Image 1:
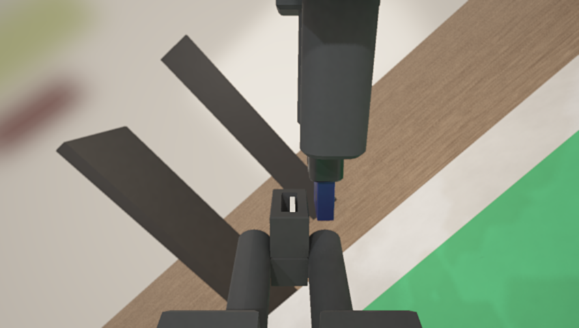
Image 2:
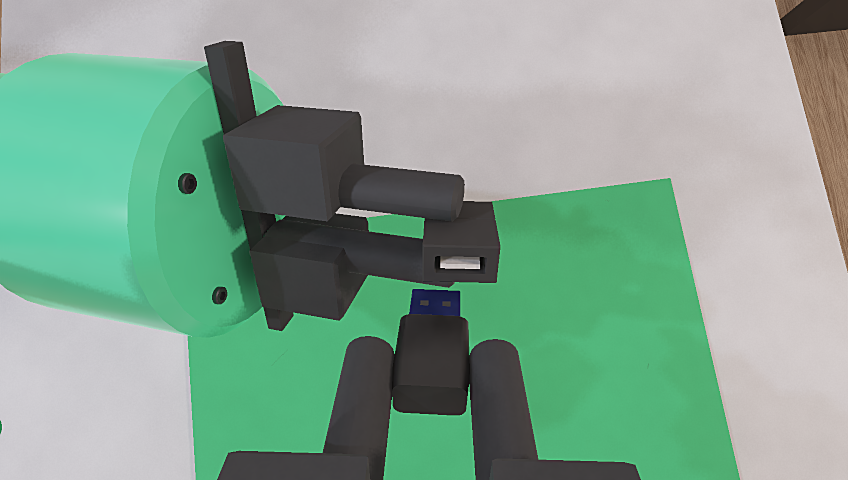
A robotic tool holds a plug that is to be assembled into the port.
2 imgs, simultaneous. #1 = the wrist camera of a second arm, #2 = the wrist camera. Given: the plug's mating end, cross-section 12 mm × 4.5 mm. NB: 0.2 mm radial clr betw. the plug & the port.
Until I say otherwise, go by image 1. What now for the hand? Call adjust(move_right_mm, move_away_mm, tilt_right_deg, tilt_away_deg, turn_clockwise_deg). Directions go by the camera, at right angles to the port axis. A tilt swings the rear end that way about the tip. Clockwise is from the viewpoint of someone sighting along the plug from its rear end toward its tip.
adjust(-9.8, 5.1, 1, 2, 0)

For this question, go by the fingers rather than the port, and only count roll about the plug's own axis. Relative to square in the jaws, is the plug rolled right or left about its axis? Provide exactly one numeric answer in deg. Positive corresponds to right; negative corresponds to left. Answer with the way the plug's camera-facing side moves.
0

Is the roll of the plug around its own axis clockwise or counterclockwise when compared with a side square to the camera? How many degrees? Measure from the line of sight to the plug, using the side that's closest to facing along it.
Counterclockwise, 6°

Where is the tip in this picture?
(323,209)

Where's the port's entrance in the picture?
(289,201)

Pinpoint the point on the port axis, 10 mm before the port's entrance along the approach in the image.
(289,170)

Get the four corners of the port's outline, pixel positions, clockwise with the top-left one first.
(281,192), (297,192), (298,211), (280,211)

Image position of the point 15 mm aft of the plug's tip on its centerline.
(324,160)

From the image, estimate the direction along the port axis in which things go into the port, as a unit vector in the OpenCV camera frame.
[0.00, 0.94, 0.35]

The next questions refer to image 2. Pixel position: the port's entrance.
(460,265)

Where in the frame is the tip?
(436,296)

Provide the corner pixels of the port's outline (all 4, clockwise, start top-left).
(434,256), (487,257), (485,274), (434,272)

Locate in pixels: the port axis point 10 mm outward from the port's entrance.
(461,291)

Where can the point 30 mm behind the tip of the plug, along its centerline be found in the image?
(430,389)

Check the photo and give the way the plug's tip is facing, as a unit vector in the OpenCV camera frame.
[0.06, -0.51, 0.86]

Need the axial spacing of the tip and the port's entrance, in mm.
0.3 mm

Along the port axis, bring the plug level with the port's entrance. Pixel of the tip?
(436,295)

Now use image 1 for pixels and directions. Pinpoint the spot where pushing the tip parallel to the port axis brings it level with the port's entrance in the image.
(323,210)

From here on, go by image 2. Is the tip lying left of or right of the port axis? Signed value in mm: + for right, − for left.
-6.1

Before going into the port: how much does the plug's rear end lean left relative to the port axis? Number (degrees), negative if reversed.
1

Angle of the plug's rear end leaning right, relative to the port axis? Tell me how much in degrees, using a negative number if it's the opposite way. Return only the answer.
-1
